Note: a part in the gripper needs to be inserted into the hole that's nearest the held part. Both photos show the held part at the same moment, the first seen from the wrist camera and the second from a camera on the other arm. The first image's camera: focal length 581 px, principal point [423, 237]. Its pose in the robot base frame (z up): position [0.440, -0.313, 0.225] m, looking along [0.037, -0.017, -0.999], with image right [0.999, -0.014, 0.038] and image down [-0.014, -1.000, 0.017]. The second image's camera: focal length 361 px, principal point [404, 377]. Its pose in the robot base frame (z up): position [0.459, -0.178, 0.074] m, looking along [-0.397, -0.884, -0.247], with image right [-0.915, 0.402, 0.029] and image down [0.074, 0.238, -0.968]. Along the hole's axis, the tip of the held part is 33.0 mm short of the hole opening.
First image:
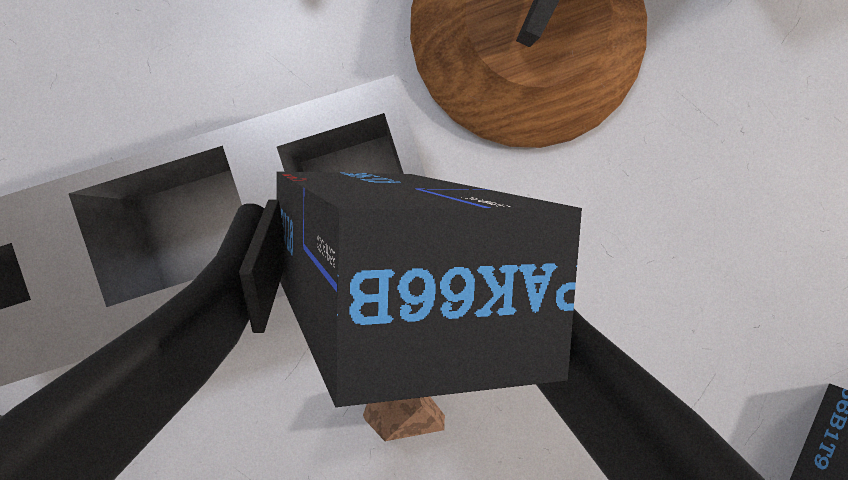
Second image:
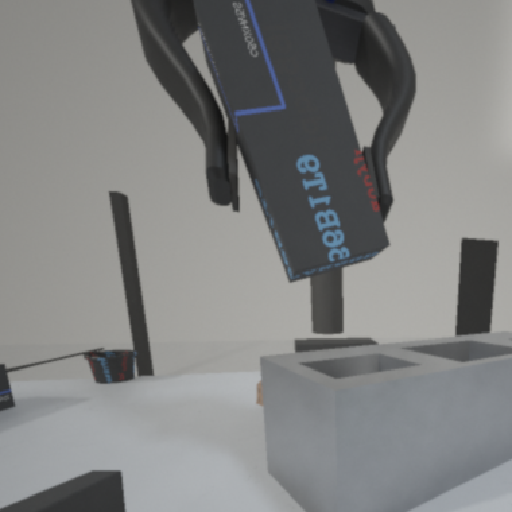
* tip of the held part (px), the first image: [345, 222]
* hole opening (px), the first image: [343, 170]
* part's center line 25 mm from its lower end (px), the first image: [370, 239]
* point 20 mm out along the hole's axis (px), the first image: [336, 162]
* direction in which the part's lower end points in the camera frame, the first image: [-0.33, -0.16, 0.93]
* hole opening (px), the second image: [360, 364]
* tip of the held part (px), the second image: [337, 265]
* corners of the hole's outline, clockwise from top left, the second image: [297, 363], [378, 353], [422, 364], [336, 379]
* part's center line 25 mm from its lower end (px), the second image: [312, 192]
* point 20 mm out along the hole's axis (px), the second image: [360, 304]
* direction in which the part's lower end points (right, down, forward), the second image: [0.30, 0.93, 0.22]
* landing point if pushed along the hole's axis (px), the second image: [338, 355]
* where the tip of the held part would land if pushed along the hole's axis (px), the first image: [356, 223]
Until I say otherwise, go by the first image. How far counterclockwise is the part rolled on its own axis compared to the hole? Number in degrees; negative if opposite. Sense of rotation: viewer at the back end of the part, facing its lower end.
-18
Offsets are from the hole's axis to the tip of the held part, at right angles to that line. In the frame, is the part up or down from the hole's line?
It's down from the line in the frame.
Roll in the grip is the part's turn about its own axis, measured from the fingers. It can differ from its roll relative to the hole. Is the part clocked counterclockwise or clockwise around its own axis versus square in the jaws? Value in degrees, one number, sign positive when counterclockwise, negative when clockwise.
-2
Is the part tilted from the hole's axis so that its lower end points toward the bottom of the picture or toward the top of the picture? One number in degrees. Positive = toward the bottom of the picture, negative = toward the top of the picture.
-9
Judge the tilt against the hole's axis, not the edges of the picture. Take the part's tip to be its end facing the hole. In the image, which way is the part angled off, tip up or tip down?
Tip up
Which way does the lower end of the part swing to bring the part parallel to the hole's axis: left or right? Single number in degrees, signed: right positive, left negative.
17
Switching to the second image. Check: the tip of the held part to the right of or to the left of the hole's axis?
left
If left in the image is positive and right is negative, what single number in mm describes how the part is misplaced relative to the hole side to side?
+7.8 mm
